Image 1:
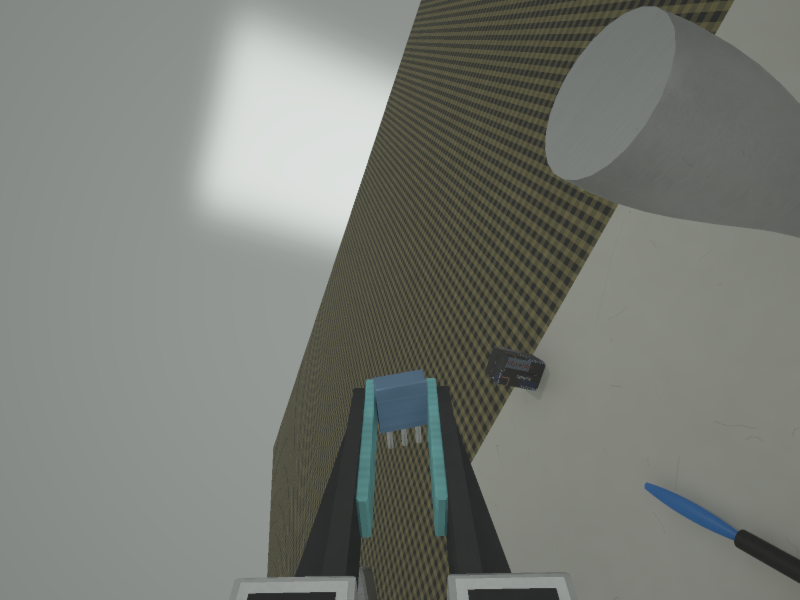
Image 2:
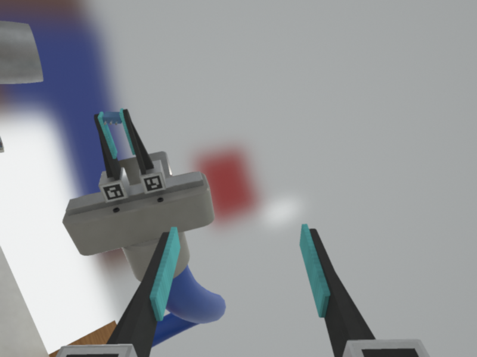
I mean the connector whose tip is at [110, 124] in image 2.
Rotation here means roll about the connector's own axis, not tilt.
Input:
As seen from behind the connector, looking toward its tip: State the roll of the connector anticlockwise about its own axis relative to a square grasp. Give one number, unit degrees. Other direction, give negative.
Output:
11
